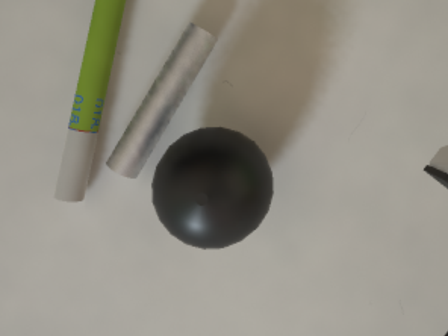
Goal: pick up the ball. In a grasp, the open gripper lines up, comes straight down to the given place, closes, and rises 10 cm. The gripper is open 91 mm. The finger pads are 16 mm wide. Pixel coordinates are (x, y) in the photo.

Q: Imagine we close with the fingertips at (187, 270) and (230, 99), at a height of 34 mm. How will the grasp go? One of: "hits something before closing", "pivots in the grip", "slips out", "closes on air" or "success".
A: success
